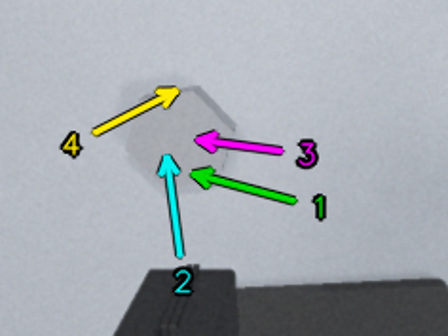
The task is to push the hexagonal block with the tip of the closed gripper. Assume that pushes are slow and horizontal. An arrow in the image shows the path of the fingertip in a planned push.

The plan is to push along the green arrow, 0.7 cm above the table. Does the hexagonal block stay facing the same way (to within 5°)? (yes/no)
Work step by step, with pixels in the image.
The push goes from (293, 200) to (194, 174).
In the image, it goes mostly left.
The center of mass is at (182, 137).
The push's line passes below the center of mass.
Pushing left, below the center of mass, turns it clockwise.
Answer: no
